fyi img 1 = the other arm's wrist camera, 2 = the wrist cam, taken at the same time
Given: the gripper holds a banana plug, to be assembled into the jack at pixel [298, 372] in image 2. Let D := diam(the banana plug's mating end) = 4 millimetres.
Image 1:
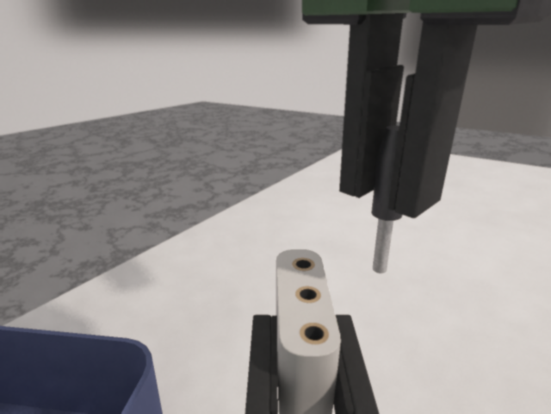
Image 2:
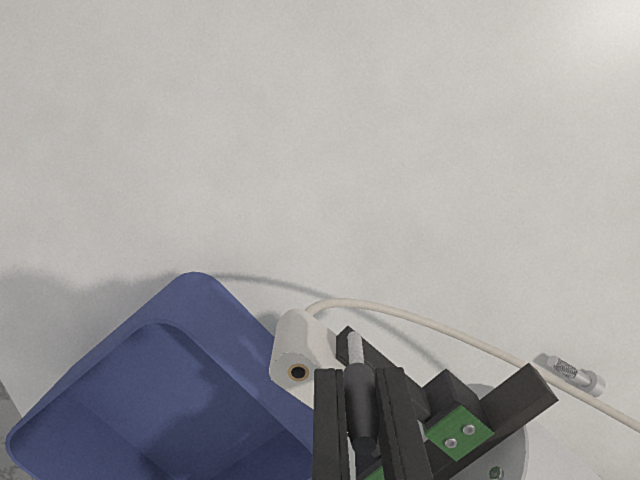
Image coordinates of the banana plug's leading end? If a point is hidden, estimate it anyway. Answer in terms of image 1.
[379, 270]
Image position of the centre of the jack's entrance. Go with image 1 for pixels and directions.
[303, 264]
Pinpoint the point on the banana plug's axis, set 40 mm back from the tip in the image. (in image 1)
[397, 130]
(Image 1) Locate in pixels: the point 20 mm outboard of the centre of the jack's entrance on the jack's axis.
[306, 202]
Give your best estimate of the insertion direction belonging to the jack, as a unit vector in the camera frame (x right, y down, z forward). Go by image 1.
[0.00, 0.89, 0.45]
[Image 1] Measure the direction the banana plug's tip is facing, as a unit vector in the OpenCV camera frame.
[0.02, 0.90, 0.43]
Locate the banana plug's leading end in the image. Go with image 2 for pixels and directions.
[354, 335]
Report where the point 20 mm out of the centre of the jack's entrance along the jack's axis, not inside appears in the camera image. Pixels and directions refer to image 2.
[294, 420]
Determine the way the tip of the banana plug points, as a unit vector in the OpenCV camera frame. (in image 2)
[0.03, -0.36, 0.93]
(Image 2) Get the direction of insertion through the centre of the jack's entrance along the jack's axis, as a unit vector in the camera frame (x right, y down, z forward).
[0.00, -0.36, 0.93]
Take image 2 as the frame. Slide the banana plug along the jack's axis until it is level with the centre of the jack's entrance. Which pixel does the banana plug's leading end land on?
[354, 335]
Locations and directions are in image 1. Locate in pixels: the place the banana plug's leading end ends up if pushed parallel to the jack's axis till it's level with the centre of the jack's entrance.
[379, 271]
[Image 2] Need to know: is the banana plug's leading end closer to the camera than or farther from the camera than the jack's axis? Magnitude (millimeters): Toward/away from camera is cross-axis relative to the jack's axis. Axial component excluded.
Closer, 13.0 mm
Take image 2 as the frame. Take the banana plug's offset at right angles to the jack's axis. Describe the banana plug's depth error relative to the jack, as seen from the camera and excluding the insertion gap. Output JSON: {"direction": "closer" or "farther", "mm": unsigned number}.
{"direction": "closer", "mm": 13.0}
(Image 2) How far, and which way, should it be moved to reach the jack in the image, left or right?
17.1 mm left
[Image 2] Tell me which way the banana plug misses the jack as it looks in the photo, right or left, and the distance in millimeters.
Right, 17.1 millimeters
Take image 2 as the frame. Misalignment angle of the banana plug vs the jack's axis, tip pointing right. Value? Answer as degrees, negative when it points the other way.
1.3
